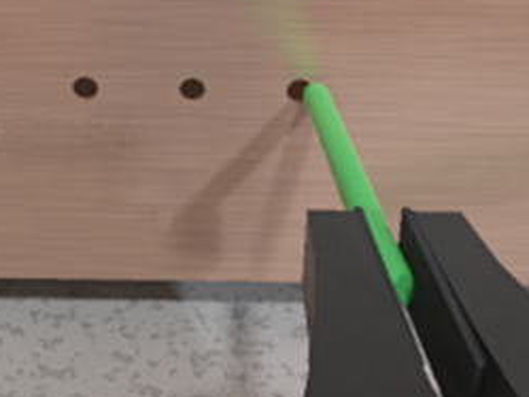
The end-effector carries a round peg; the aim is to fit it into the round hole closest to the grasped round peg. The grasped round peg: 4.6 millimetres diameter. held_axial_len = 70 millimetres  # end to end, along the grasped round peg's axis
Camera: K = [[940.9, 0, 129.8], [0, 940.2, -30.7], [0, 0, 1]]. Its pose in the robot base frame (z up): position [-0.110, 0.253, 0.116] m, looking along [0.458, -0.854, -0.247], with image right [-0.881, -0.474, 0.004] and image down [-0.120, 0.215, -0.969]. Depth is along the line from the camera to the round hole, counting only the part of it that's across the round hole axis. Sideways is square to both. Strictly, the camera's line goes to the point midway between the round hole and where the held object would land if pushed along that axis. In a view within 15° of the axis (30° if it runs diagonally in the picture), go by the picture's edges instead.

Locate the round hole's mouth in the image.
(299, 91)
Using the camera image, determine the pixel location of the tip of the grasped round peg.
(315, 95)
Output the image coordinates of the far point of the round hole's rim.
(304, 103)
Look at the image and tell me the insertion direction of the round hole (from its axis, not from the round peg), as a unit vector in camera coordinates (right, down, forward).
[0.02, -0.25, 0.97]
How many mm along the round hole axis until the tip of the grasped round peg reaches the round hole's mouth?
1.9 mm
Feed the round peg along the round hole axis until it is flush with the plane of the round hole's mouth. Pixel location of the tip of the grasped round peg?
(314, 91)
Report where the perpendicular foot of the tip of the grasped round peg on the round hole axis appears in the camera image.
(301, 95)
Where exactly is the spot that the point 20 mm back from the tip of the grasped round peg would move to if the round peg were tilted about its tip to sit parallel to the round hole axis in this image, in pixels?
(336, 140)
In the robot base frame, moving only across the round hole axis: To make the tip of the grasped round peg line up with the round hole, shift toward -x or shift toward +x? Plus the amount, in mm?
2.4 mm +x
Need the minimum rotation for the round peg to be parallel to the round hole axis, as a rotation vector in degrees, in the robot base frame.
[-3, -2, 3]
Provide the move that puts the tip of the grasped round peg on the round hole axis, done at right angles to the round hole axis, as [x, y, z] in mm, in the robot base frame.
[2.4, 1.3, -0.1]
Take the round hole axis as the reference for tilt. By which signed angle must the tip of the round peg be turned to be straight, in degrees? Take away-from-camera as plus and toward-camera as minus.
-4°
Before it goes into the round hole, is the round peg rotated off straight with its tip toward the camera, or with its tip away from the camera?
It's rotated with its tip away from the camera.
